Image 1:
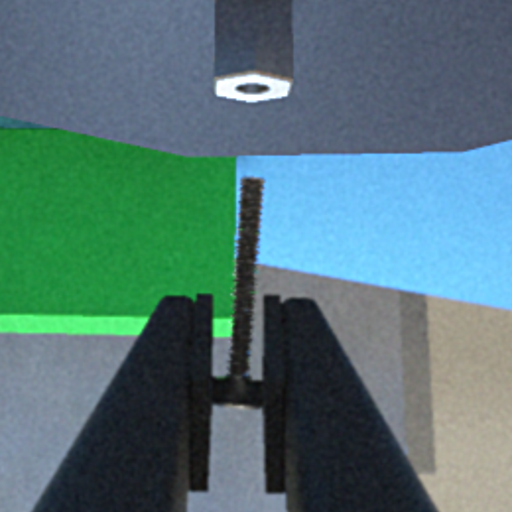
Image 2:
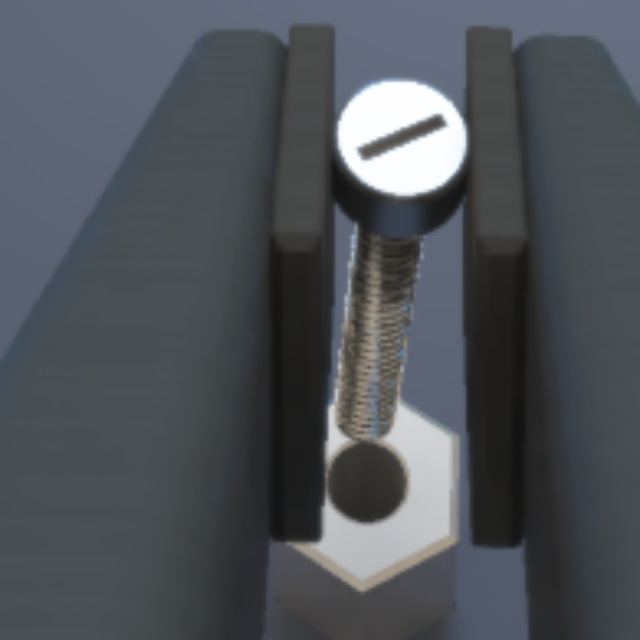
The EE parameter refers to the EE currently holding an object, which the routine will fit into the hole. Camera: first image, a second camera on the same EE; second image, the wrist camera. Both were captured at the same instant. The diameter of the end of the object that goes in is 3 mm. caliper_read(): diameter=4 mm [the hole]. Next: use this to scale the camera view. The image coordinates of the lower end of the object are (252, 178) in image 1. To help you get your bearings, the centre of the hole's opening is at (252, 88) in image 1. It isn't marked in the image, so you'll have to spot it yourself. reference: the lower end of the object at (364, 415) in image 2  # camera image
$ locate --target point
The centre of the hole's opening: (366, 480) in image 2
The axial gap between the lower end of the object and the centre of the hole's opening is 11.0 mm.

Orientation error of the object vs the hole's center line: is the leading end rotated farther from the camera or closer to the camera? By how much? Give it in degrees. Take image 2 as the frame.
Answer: 5° closer

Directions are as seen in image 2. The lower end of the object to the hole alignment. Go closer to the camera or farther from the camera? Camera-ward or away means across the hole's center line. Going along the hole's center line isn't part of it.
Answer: Farther

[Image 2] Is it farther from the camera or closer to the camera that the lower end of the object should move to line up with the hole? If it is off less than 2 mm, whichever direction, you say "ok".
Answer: ok

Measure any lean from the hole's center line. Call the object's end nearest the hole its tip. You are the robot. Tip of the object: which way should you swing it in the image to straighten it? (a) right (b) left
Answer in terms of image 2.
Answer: a

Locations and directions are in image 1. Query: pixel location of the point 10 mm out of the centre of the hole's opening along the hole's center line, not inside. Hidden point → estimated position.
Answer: (252, 171)

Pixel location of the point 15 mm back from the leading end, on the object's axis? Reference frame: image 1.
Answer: (242, 314)

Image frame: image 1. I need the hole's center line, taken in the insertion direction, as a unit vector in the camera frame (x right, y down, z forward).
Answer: [0.02, -0.94, 0.34]

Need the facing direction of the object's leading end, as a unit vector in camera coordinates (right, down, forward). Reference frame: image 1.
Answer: [0.08, -0.96, 0.26]

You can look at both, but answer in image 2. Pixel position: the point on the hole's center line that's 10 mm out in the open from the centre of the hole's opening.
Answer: (365, 405)

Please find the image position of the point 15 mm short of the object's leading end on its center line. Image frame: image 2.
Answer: (386, 256)

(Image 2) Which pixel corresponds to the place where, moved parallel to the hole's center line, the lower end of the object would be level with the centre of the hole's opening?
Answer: (365, 498)

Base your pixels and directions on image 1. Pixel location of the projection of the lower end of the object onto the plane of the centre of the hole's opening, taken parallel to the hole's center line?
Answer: (252, 86)

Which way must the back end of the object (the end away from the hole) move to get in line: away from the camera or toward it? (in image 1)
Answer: Toward it

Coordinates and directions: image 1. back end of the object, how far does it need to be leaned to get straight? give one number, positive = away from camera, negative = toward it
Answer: -5°

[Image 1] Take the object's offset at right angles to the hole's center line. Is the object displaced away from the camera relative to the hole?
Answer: No

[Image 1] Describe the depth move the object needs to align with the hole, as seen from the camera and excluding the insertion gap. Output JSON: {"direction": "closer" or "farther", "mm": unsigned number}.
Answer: {"direction": "farther", "mm": 0.9}
